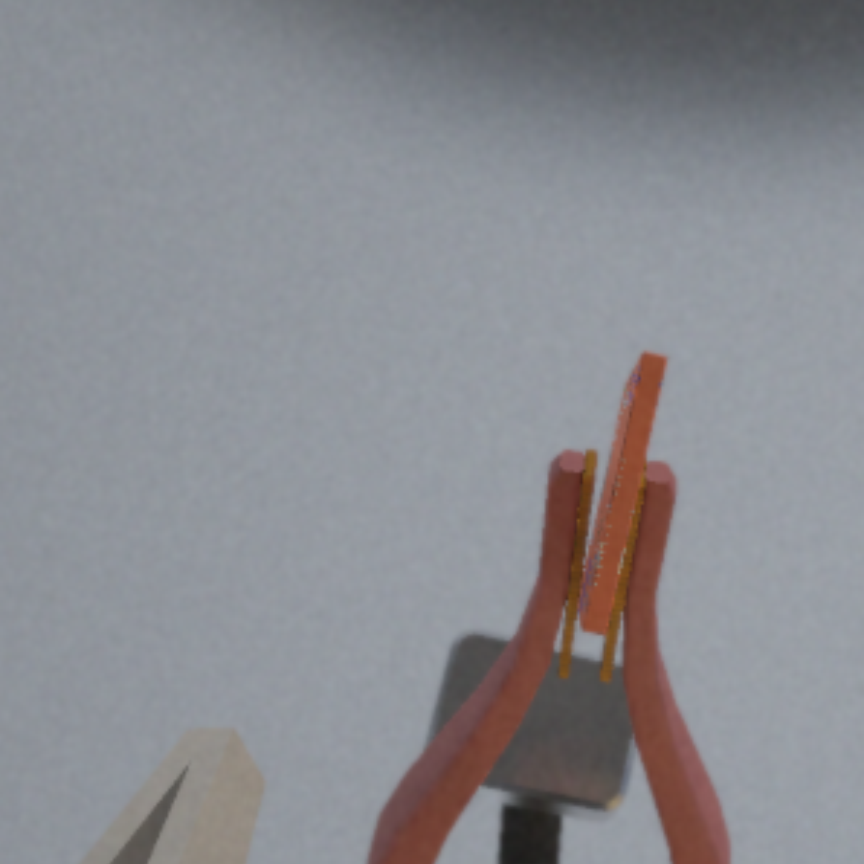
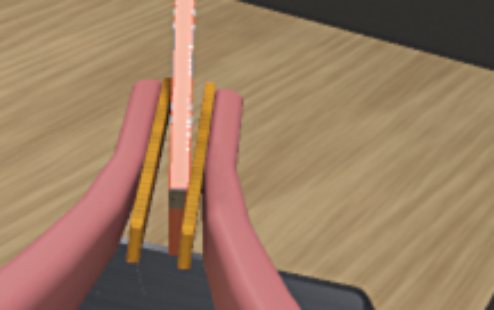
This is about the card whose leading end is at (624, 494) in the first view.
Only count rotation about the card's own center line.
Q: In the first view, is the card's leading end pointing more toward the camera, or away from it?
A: Toward
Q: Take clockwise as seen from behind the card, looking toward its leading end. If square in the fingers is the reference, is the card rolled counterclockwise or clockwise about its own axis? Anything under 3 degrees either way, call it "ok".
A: Counterclockwise
